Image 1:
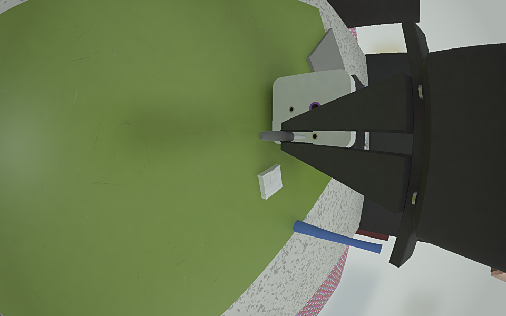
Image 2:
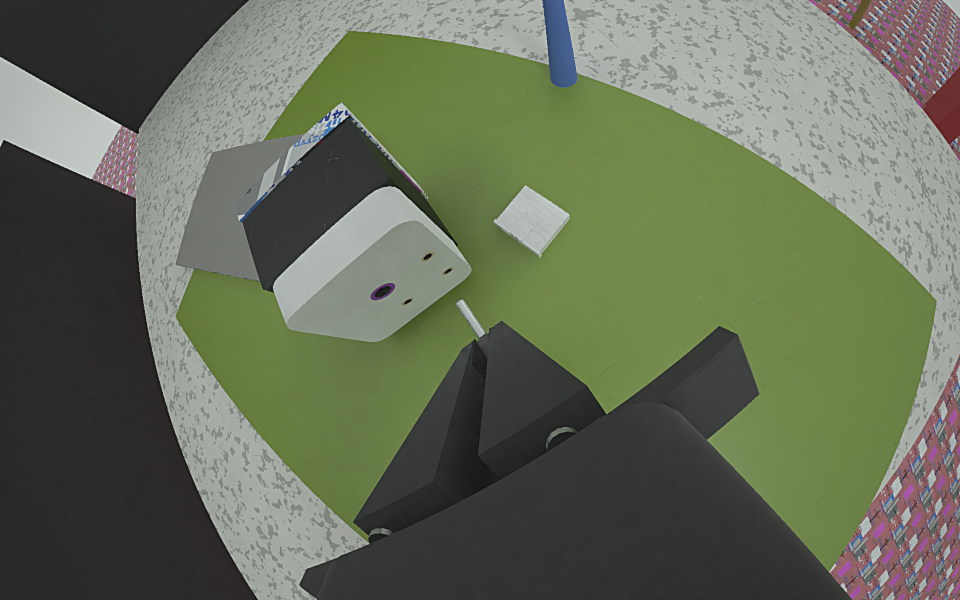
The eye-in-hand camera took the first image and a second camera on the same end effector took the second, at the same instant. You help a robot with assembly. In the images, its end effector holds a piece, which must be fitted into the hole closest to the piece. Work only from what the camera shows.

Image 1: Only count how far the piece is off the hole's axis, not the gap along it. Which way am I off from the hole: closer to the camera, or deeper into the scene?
Closer to the camera.
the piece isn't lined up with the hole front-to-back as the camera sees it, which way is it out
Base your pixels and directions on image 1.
forward, toward the camera
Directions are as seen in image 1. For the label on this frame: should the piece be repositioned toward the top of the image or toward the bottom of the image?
Top
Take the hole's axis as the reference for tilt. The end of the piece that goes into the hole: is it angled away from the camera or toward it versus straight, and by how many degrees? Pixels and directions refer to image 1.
Toward the camera, 5.7°
